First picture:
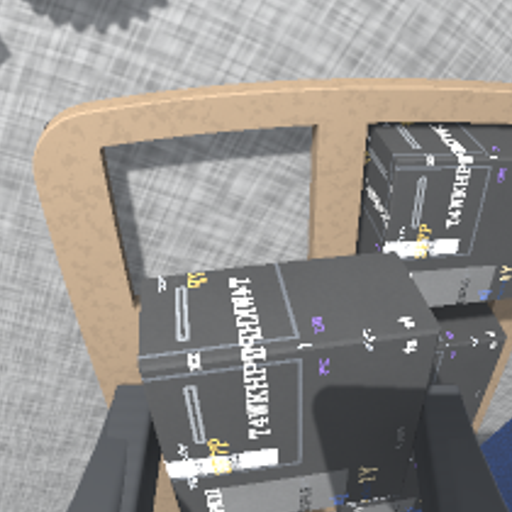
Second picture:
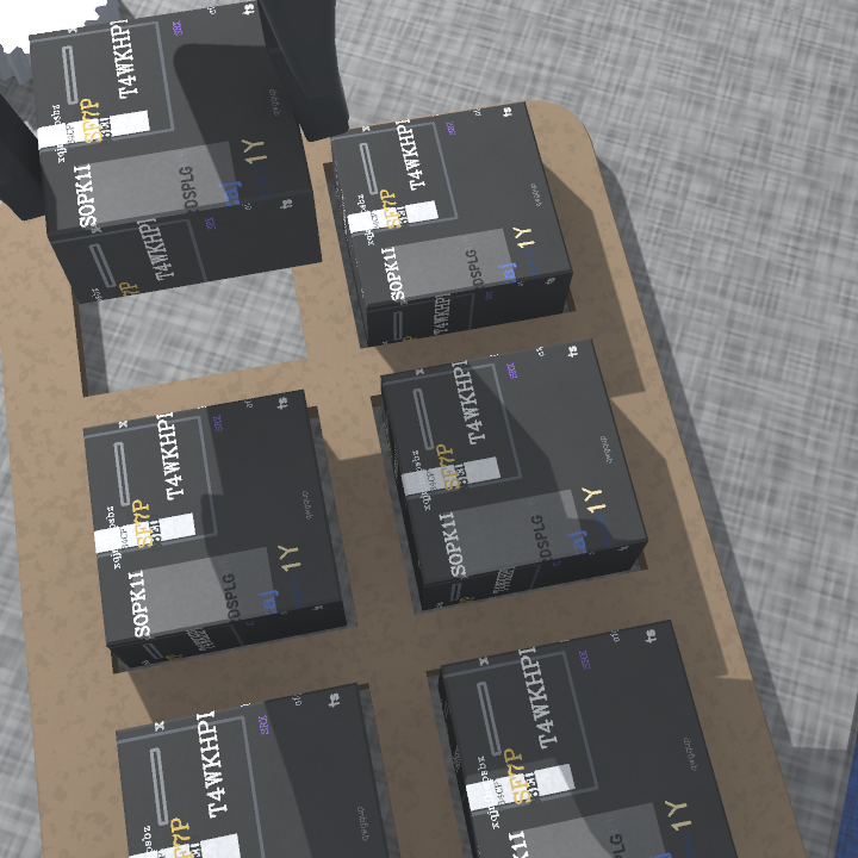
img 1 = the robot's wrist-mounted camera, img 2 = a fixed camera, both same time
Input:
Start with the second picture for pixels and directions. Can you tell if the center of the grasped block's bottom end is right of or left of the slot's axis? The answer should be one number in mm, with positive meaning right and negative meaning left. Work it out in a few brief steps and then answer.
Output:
Leading end at (187, 187), slot at (182, 279)
Gap along the axis ≈ 39.6 mm
Pushed straight in, it lands at (218, 291)
Its miss has a component of 30.6 px right
Scale that way ≈ 4.79 px/mm
Offset = 30.6 / 4.79 = 6.4 mm
=> +6.4
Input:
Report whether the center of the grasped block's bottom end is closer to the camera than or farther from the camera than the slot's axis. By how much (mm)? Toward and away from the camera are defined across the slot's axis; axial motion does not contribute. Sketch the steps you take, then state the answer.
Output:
The second picture: leading end at (187, 187), slot at (182, 279)
The first picture: leading end at (274, 356), slot at (216, 223)
Let g be the gap along the axis, d the offset away from the second picture's camera, and s the offset to the right in the second picture
s ≈ 6.4 mm
In the second picture it looks 15.4 mm out along the axis: 0.51 g + 0.86 d - 0.02 s = 15.4
In the first picture it looks 25.7 mm out along the axis: 0.55 g - 0.83 d - 0.07 s = 25.7
Solving: g = 39.5 mm, d = -5.3 mm
=> Closer, 5.3 mm
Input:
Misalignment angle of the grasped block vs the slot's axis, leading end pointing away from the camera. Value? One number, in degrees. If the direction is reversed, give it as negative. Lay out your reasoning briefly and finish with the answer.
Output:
If it were straight, the grasped block would be seen about 34° from end-on
It's seen about 38° from end-on
Its back end leans 38 - 34 = 4° farther from the camera, so its leading end points closer to the camera
=> -4
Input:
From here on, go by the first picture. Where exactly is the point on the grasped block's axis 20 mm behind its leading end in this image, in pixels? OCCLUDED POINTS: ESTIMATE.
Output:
(294, 440)
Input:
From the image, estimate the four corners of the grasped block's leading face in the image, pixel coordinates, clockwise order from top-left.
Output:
(144, 280), (392, 252), (371, 413), (180, 440)
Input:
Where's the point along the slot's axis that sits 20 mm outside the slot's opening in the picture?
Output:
(224, 277)
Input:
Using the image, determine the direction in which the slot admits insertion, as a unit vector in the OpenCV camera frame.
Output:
[-0.18, -0.73, 0.66]
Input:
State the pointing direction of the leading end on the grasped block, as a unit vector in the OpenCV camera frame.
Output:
[-0.18, -0.69, 0.70]
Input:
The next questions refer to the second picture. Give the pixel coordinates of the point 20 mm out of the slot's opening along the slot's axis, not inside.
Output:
(165, 230)
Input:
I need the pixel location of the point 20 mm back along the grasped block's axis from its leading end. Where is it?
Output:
(166, 113)
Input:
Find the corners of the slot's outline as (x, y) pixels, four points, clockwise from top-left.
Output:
(62, 205), (273, 171), (308, 358), (82, 397)
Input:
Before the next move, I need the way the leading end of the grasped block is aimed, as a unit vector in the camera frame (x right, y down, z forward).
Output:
[-0.01, 0.43, 0.90]
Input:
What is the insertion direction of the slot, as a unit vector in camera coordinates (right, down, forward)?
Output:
[-0.02, 0.37, 0.93]
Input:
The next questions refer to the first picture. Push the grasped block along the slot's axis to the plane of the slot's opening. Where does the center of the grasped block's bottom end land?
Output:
(247, 235)
